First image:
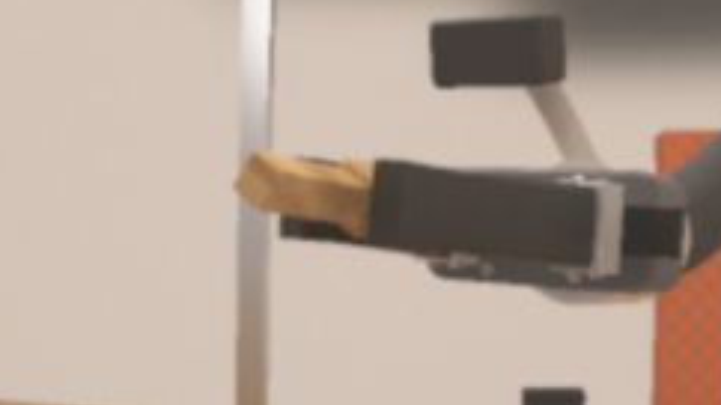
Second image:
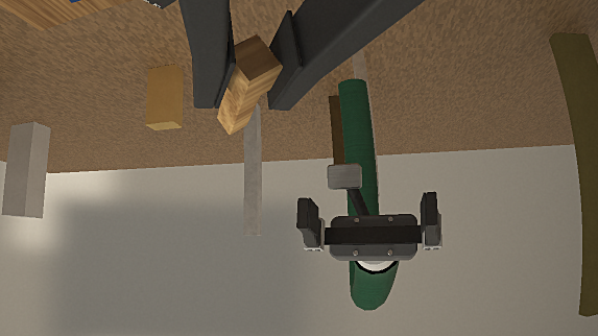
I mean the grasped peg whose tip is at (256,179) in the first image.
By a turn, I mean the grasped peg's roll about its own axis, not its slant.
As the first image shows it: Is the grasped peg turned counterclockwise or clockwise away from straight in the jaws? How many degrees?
clockwise, 30°
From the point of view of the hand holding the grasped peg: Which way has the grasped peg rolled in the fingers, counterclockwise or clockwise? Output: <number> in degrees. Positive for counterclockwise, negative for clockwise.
30
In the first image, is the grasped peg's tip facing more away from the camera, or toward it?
toward
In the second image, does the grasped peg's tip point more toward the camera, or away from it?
away
